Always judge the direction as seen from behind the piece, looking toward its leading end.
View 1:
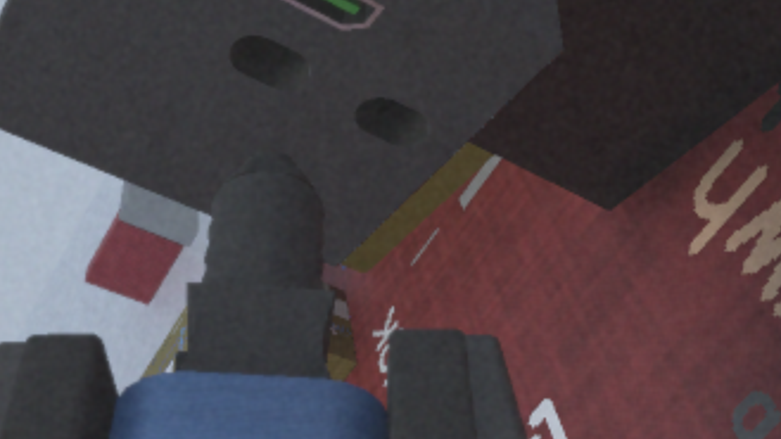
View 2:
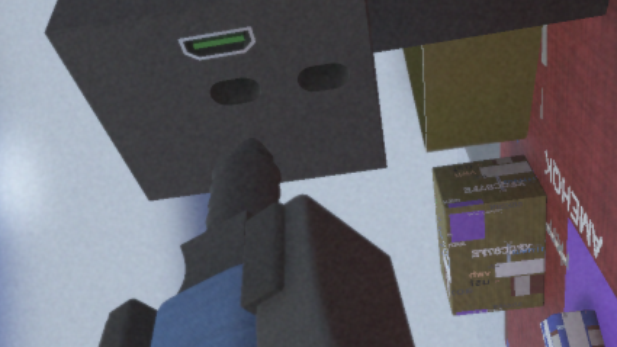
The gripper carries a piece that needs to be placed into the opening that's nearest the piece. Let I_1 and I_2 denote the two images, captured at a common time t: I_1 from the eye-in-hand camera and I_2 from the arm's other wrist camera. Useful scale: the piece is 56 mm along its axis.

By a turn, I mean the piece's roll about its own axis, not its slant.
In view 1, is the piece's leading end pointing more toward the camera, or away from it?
away
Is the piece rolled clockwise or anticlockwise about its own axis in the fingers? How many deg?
6° clockwise
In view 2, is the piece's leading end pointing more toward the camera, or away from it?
away
